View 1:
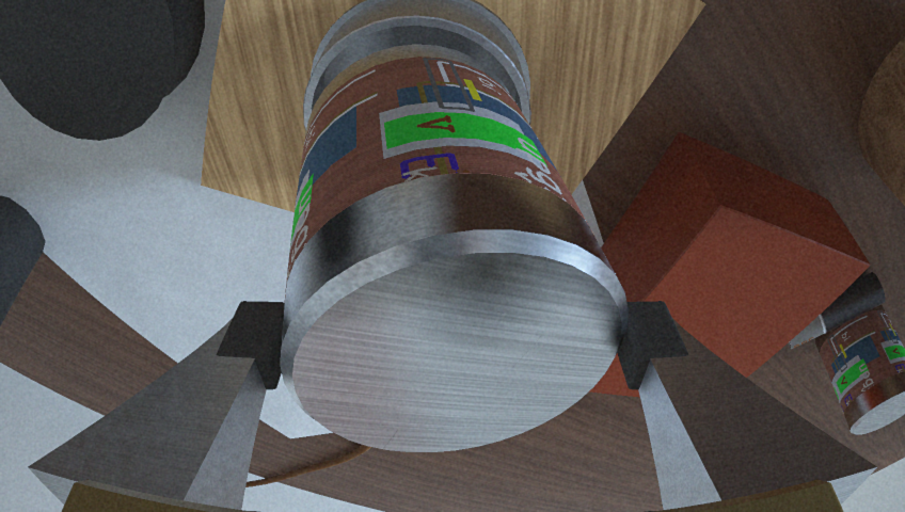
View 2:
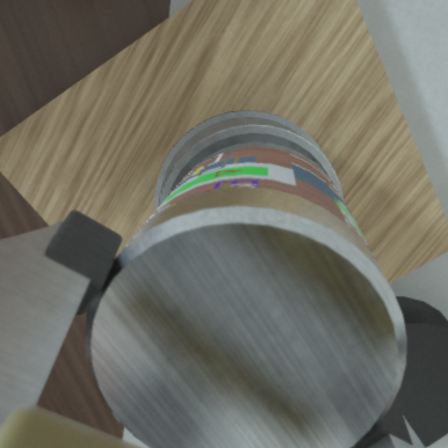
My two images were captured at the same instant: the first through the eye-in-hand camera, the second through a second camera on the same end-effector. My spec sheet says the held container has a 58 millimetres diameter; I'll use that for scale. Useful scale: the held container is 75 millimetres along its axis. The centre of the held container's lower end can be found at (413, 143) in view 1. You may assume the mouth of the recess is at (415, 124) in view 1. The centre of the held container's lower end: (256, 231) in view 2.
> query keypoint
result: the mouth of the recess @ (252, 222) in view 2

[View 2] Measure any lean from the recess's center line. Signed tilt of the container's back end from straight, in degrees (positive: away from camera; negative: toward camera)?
-6°
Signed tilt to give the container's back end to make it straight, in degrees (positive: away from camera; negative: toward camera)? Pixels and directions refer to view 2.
+6°
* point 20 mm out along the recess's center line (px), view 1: (411, 166)
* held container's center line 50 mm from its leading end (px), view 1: (440, 272)
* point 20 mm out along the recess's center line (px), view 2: (260, 244)
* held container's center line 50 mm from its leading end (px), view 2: (249, 303)
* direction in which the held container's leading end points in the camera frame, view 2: [0.05, -0.40, 0.91]
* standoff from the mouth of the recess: 9.5 mm
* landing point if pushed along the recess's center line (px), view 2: (253, 221)
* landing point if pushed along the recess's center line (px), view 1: (415, 125)
